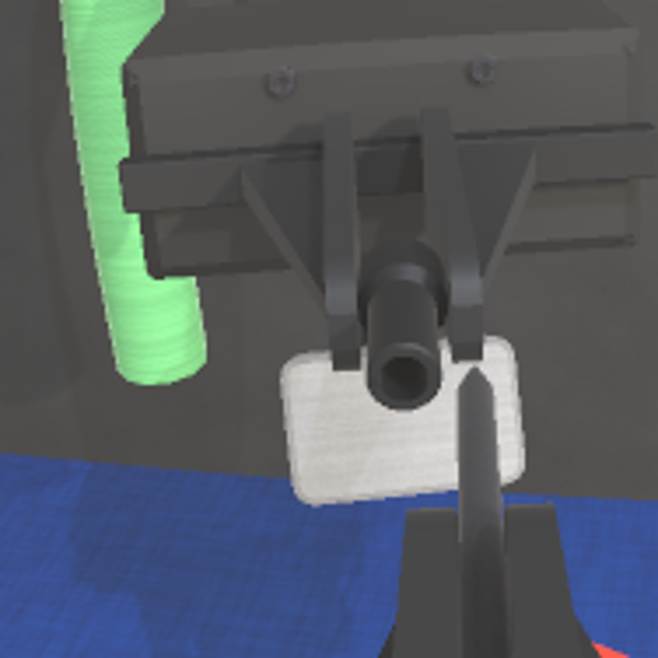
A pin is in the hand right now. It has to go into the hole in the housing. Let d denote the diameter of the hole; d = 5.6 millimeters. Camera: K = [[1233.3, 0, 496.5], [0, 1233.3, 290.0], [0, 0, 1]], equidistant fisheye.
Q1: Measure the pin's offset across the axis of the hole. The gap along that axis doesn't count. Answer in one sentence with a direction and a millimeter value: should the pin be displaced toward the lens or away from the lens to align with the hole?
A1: It should be displaced 6.4 mm away from the lens.
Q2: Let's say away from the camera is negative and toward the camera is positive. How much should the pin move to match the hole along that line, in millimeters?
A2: -6.4 mm
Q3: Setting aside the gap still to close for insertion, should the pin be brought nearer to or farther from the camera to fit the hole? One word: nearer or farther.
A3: farther
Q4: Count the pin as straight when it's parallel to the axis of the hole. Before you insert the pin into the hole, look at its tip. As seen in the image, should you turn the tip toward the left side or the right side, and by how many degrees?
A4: The left side, 2 degrees
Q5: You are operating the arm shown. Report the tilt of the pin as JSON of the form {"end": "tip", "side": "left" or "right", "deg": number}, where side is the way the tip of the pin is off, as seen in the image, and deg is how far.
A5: {"end": "tip", "side": "right", "deg": 2}
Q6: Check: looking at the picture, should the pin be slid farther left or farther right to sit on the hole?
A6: Farther left
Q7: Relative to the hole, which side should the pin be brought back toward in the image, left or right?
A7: Left
